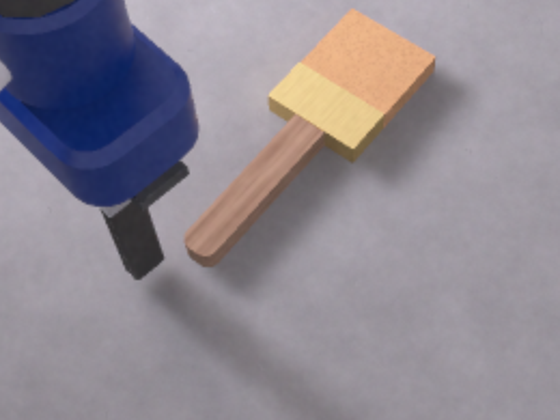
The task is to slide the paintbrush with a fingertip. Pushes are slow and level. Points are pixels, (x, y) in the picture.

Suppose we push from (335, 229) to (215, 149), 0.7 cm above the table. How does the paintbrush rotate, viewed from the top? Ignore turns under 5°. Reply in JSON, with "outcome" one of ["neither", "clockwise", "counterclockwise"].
{"outcome": "clockwise"}
